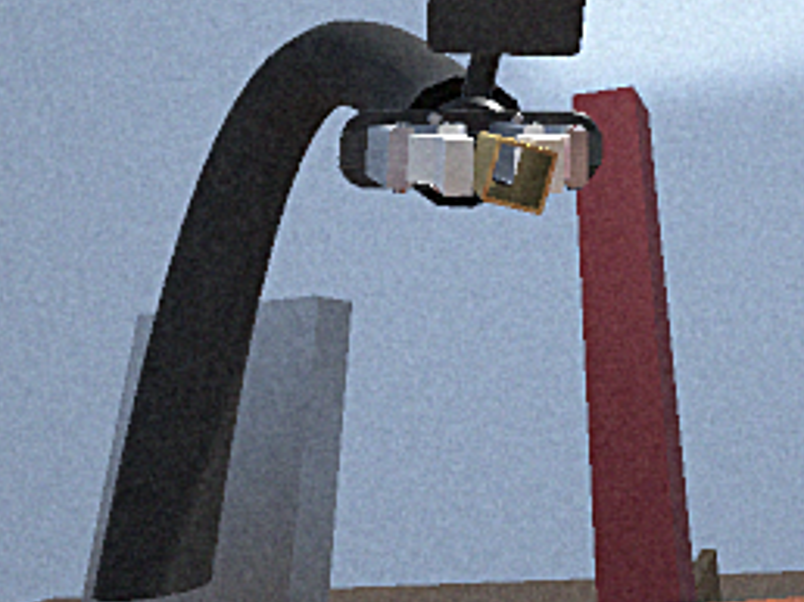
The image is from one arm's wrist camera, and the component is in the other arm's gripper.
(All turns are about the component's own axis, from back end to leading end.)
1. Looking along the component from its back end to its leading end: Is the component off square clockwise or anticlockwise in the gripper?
Anticlockwise
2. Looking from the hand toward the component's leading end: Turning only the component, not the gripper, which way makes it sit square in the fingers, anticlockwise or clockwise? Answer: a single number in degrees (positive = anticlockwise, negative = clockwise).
-14
